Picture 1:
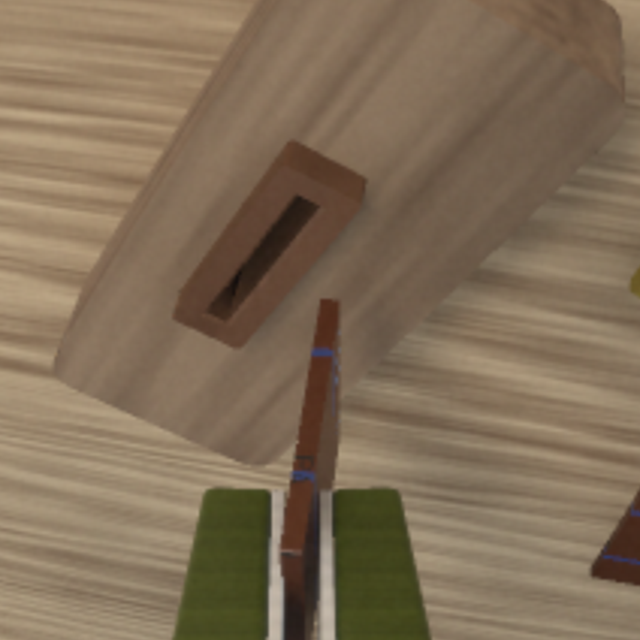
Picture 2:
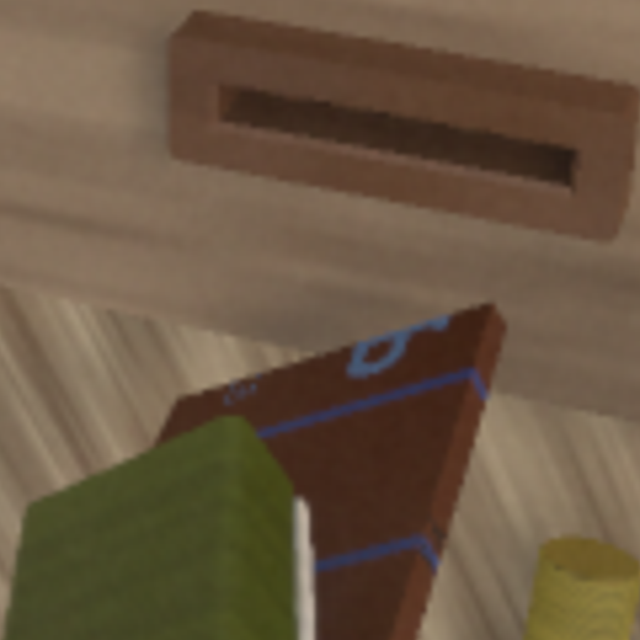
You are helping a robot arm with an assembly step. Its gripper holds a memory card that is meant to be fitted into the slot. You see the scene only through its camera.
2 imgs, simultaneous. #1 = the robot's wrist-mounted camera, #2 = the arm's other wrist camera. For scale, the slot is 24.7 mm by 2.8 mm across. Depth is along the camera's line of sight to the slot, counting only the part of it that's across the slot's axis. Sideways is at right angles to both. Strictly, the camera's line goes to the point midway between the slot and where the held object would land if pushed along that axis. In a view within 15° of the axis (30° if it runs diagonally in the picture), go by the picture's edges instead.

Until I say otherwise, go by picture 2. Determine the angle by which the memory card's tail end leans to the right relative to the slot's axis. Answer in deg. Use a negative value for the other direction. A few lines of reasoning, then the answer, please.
Leading end at [336, 362]
10 mm back along its center line: [300, 455]
If it were straight, that would be at [285, 451]
The difference has a component of 14.9 px to the right
At about 16.21 px/mm, that's 14.9 / 16.21 = 0.9 mm
Its tail end leans asin(0.9 / 10) = 5° that way, so its leading end points to the left
=> +5
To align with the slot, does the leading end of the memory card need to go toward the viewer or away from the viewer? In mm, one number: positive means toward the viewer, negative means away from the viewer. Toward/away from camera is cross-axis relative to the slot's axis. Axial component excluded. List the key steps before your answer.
Picture 2: leading end at [336, 362], slot at [389, 138]
Picture 1: leading end at [330, 375], slot at [259, 265]
Let g be the gap along the axis, d the offset away from picture 2's camera, and s the offset to the right in picture 2
s ≈ 4.7 mm
In picture 2 it looks 14.2 mm out along the axis: 0.55 g + 0.83 d - 0.03 s = 14.2
In picture 1 it looks 11.0 mm across the axis (right is positive): 0.77 d + 0.64 s = 11.0
Solving: g = 10.4 mm, d = 10.4 mm
=> +10.4
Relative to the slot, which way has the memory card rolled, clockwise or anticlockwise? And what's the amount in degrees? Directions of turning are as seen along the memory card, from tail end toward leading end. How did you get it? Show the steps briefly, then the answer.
Across its leading end, its midline runs from [329, 350] to [344, 375]
Matched to the slot, that would run from [337, 349] to [336, 375]
So it's rolled about 29° anticlockwise
=> Anticlockwise, 29°
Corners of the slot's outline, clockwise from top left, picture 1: [297, 198], [319, 209], [226, 325], [206, 315]
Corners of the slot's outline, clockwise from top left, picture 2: [215, 88], [571, 153], [568, 190], [215, 124]
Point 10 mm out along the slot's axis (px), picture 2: [341, 212]
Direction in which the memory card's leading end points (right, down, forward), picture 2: [0.27, -0.54, 0.80]
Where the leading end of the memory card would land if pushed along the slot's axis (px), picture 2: [383, 281]
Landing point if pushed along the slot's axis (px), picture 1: [344, 307]
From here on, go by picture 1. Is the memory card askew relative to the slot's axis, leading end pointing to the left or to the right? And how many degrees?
Left, 2°
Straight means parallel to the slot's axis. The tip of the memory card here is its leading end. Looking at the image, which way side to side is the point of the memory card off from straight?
Left
